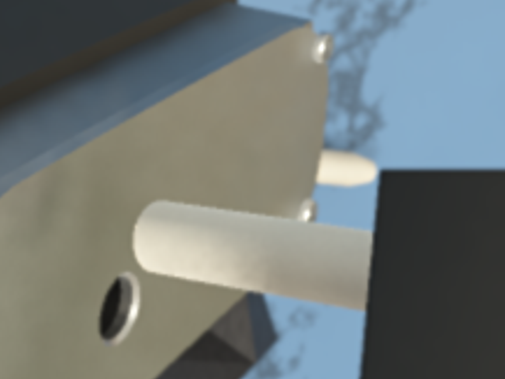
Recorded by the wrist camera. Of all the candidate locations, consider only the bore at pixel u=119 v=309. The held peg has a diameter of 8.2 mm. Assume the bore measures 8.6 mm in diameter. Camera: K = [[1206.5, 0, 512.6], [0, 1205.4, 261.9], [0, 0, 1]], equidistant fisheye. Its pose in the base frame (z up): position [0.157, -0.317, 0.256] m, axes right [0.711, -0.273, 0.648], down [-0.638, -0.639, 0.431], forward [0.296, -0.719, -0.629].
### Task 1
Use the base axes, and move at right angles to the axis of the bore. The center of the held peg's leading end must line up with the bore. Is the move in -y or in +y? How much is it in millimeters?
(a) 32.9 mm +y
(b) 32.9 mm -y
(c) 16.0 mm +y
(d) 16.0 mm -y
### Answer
d

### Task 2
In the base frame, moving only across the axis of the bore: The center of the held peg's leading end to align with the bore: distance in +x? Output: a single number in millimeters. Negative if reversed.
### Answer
-3.9

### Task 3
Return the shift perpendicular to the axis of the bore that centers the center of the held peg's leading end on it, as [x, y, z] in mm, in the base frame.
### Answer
[-3.9, -16.0, -3.4]

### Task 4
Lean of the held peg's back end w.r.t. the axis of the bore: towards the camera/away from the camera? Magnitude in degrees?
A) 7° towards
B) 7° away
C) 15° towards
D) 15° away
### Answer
C

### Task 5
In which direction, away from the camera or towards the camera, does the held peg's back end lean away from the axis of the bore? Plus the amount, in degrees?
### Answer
Towards, 15°

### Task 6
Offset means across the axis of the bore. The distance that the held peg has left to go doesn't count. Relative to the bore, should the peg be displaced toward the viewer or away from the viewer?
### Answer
Away from the viewer

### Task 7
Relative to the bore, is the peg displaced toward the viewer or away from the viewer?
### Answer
Toward the viewer

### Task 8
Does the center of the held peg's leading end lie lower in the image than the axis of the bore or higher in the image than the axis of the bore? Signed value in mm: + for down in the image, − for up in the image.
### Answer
-9.7

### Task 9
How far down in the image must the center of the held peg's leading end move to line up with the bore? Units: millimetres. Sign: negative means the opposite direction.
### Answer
+9.7

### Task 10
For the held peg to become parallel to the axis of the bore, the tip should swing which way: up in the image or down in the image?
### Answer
Up

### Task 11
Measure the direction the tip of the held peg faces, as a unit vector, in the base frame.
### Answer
[-0.43, 0.04, -0.90]
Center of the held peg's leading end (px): (151, 235)
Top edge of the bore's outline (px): (129, 277)
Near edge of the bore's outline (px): (104, 306)
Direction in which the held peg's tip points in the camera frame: [-0.90, -0.13, 0.41]
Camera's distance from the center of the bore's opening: 15.6 cm
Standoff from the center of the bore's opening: 8.5 mm
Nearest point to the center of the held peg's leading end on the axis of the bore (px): (176, 328)
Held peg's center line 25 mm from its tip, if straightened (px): (350, 292)
